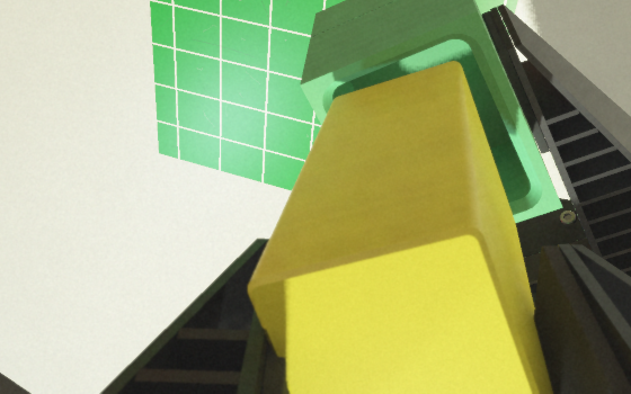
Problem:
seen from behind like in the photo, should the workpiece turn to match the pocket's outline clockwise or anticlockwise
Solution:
anticlockwise
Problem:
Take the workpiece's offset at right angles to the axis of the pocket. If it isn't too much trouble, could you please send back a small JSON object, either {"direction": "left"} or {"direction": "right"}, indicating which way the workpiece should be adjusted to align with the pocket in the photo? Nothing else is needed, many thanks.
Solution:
{"direction": "right"}
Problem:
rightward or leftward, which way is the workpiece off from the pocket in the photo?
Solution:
leftward
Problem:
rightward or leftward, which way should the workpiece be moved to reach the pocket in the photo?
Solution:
rightward
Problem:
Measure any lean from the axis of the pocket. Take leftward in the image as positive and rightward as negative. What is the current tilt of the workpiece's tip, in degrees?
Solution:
-3°
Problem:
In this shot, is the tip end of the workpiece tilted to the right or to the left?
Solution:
It's tilted to the right.
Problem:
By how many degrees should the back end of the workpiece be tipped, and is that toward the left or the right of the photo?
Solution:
3°, toward the right.
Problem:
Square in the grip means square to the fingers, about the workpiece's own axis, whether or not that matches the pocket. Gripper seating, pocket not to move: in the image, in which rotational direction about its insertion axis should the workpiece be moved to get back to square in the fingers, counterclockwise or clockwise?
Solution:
Clockwise
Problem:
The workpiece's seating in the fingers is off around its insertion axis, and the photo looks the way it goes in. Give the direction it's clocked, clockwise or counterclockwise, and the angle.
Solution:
counterclockwise, 21°
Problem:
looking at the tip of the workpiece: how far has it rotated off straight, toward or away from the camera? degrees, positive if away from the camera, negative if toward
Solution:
+10°
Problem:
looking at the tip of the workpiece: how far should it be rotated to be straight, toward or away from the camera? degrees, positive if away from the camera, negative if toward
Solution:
-10°
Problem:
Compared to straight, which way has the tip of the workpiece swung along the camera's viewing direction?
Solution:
Away from the camera
